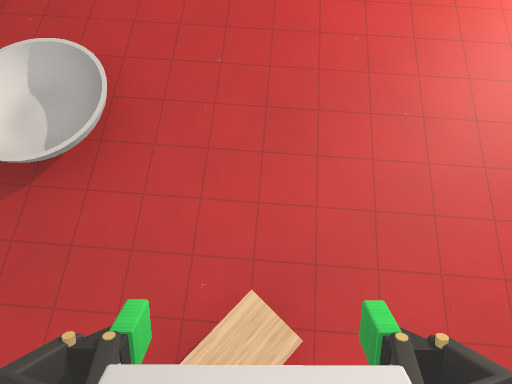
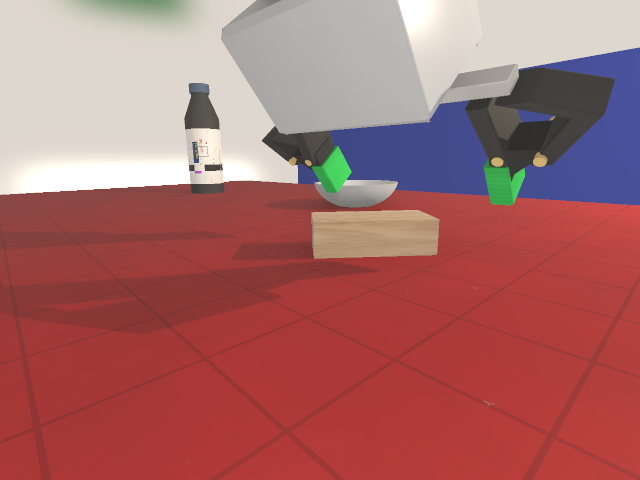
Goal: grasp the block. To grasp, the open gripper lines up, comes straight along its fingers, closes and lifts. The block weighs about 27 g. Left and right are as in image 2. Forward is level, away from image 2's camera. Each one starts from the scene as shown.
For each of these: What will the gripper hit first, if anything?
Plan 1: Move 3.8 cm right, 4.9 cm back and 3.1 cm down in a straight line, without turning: The block
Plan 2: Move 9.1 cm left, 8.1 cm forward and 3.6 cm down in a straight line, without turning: The block
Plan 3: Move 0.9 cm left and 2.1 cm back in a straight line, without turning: Nothing
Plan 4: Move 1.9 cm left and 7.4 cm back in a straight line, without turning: Nothing
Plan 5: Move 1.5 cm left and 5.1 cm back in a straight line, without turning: Nothing
